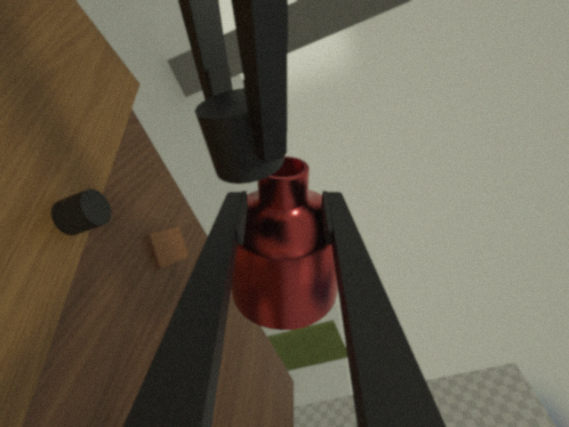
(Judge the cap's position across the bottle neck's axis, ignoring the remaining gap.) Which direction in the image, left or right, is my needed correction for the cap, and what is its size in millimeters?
Right, 12.0 mm
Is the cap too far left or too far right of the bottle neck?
left
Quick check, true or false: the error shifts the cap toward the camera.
True
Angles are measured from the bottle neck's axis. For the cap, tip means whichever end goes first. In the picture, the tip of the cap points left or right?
right
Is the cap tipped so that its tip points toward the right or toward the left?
Its tip points toward the right.
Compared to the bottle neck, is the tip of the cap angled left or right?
Right.
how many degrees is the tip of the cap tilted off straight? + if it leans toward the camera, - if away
-3°
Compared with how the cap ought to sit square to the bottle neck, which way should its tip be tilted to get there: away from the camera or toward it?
Toward it
